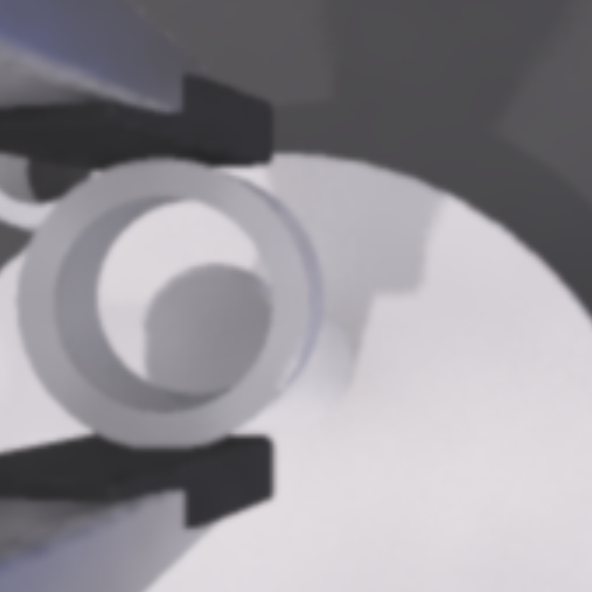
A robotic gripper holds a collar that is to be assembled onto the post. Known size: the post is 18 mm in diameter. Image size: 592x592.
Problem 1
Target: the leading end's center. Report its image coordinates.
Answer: (195, 297)
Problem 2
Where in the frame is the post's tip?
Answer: (207, 339)
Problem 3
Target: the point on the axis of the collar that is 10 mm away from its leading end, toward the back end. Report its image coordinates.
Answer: (173, 302)
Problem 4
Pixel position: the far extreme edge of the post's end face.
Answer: (146, 317)
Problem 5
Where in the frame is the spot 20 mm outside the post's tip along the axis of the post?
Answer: (131, 315)
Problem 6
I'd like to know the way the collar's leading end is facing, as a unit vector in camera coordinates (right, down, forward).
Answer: [-0.04, -0.04, 1.00]
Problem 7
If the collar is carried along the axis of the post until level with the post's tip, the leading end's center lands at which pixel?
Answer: (223, 309)
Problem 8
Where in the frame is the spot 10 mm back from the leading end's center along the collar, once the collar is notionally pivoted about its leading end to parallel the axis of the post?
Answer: (157, 282)
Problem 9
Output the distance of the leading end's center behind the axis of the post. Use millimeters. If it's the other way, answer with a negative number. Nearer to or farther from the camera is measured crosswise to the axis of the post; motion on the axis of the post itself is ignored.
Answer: -0.4
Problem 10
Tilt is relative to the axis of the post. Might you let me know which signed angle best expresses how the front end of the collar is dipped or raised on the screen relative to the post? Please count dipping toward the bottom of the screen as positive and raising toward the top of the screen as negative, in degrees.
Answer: -8°
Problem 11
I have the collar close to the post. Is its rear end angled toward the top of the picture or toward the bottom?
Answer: Bottom
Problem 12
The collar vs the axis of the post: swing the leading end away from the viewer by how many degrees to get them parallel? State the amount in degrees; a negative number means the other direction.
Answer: -13
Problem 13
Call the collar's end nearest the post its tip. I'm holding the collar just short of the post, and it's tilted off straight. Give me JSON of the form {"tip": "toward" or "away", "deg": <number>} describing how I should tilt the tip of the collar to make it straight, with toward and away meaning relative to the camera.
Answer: {"tip": "toward", "deg": 13}
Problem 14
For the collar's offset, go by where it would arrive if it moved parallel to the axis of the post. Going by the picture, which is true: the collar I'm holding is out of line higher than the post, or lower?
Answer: higher
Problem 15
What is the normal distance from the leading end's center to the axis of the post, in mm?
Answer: 3.8
